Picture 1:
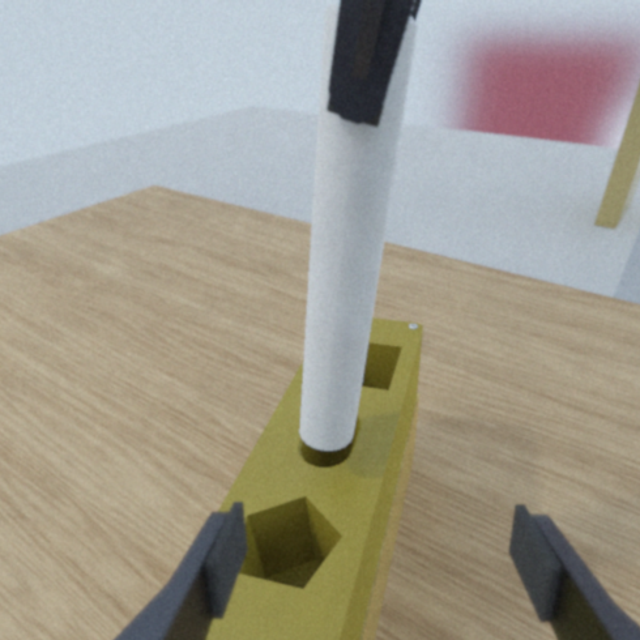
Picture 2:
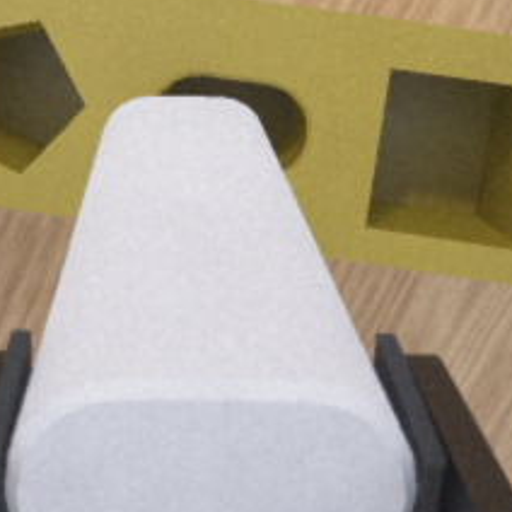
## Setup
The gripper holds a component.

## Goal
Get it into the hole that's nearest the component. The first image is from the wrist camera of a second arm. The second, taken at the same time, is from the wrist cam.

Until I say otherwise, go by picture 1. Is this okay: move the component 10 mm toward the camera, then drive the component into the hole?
No. That move goes the wrong way. Tilt the component's rear end 8 deg left and 2 deg toward the camera, pivoting on its tip. Twist it 7 deg clockwise, as seen from its rear end. Shift the component 10 mm away from the camera. Then slide it straight in.
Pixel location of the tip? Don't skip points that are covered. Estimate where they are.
(329, 421)
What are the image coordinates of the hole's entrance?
(331, 434)
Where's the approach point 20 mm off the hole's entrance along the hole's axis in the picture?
(328, 399)
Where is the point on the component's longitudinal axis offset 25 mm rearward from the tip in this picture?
(335, 369)
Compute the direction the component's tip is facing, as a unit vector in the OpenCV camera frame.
[-0.12, 0.78, 0.61]
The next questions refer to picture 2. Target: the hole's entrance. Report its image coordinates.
(229, 126)
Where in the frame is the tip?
(183, 142)
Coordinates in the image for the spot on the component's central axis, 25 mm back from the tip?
(185, 174)
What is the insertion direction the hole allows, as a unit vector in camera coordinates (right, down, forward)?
[0.07, -0.08, 0.99]
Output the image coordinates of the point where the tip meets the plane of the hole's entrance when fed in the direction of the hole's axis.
(187, 134)
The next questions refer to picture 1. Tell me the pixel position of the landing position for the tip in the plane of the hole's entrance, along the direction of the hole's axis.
(331, 451)
